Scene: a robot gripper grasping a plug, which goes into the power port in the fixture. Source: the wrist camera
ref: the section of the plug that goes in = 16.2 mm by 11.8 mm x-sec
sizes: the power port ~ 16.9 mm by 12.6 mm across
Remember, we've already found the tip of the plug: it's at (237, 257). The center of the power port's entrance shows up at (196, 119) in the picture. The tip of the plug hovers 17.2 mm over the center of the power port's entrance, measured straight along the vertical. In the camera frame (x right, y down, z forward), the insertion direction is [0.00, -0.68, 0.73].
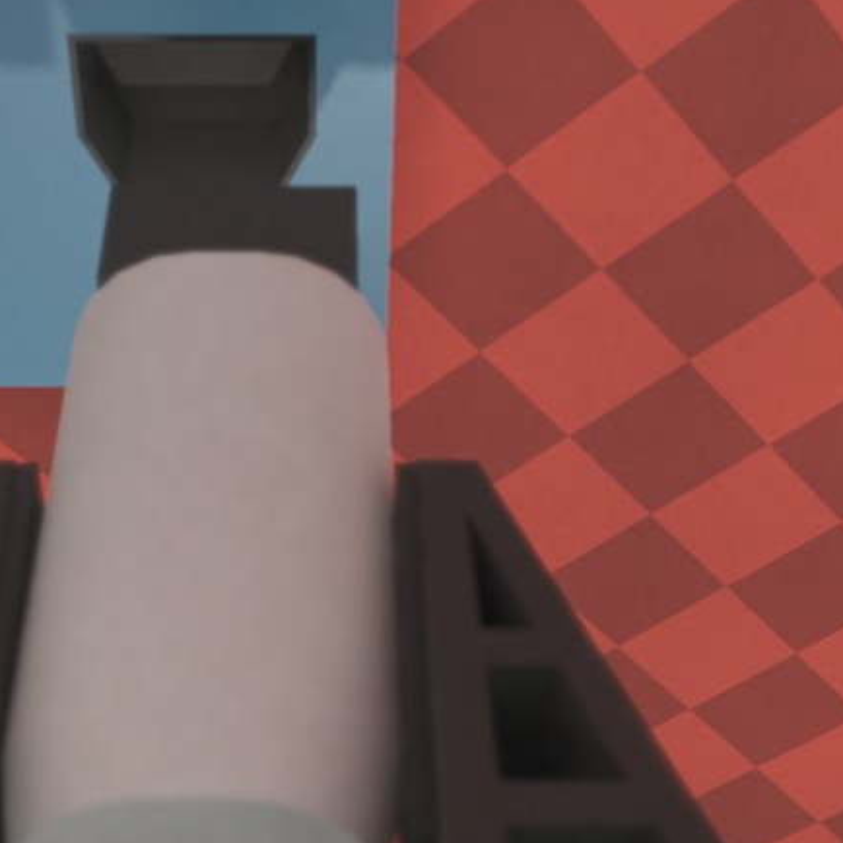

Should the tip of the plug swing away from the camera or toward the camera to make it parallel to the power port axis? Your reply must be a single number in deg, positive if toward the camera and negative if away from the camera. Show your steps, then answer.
If it were straight, the plug would be seen about 35° from end-on
It's seen about 36° from end-on
Its rear end leans 36 - 35 = 1° away from the camera, so its tip points toward the camera
Answer: -1

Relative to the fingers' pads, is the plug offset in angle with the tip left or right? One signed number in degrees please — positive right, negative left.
0

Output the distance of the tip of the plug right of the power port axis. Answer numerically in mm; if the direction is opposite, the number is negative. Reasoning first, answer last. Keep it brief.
Tip at (237, 257), power port at (196, 119)
Gap along the axis ≈ 17.2 mm
Pushed straight in, it lands at (245, 126)
Its miss has a component of 49.4 px right
Scale that way ≈ 13.35 px/mm
Offset = 49.4 / 13.35 = 3.7 mm
Answer: 3.7
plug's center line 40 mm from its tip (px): (208, 709)
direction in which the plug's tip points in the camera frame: [0.00, -0.69, 0.72]
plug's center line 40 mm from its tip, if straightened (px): (209, 701)
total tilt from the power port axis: 1 deg
